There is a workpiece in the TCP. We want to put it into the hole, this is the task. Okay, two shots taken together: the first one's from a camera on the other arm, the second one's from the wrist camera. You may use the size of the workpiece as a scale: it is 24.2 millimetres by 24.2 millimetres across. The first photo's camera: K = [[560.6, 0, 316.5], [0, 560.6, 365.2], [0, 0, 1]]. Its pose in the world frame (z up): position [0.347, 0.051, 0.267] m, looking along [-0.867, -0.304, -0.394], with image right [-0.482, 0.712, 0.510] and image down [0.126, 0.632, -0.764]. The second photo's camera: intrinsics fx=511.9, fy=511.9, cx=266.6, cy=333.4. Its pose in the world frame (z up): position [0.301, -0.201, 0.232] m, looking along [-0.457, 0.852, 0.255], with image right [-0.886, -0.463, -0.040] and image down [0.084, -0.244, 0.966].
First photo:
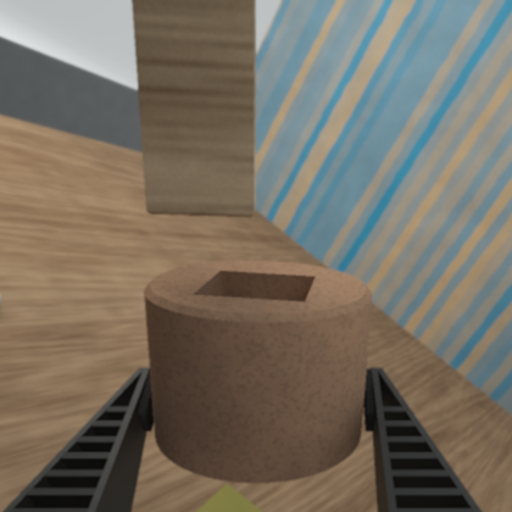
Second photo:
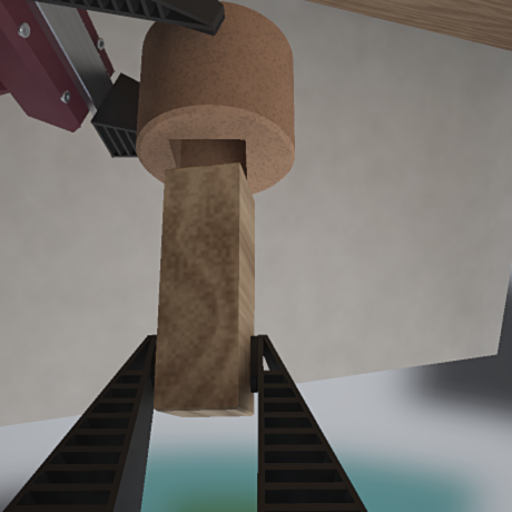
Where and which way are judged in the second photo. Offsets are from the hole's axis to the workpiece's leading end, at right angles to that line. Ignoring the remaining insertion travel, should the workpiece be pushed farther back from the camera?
Yes.
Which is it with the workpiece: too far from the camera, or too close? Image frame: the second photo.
Too close to the camera, 13.9 mm.
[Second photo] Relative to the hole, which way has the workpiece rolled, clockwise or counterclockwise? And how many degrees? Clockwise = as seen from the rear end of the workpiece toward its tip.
10.2° counterclockwise
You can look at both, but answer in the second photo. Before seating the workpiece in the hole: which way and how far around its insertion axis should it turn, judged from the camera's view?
clockwise 10.2°
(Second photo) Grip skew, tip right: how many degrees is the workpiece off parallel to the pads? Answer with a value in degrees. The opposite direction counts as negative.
0.0
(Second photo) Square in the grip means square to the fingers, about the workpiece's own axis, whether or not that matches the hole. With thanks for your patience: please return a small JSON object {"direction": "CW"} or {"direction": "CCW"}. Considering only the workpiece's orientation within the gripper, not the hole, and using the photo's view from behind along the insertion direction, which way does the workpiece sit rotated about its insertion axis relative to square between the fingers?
{"direction": "CCW"}
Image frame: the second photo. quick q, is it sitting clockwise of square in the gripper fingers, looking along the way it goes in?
no
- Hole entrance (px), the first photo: (258,284)
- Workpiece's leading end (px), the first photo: (205,209)
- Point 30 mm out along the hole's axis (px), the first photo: (259,159)
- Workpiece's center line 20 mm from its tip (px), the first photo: (203,122)
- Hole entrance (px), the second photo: (210,161)
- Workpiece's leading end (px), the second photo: (212,184)
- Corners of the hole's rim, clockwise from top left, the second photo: (168,138), (245,139), (247,180), (179,180)
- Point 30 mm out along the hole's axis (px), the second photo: (208,236)
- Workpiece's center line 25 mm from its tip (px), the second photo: (210,254)
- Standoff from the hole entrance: 17.5 mm
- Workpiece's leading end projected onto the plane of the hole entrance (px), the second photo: (213,138)
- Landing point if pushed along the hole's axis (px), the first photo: (208,279)
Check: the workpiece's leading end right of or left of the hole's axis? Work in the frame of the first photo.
Left
